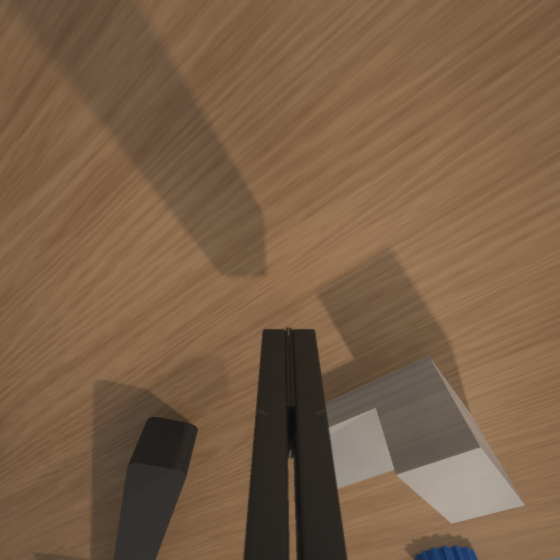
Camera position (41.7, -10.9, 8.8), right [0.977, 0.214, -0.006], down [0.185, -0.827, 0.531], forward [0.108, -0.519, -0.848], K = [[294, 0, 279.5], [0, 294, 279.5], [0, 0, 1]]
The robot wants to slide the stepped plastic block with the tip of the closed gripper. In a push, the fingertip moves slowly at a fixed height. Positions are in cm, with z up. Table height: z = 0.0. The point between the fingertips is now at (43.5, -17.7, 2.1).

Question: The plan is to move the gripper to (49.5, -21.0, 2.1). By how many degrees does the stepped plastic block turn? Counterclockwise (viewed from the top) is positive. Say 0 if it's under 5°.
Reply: -17

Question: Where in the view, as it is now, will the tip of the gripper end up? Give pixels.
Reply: (415, 434)

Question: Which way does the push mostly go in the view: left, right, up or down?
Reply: right

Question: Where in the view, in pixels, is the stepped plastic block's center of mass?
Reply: (404, 439)

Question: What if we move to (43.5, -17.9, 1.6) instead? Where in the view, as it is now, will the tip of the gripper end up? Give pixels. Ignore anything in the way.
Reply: (287, 348)

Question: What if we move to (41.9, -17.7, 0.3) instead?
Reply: (245, 311)

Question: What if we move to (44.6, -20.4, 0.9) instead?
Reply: (301, 381)
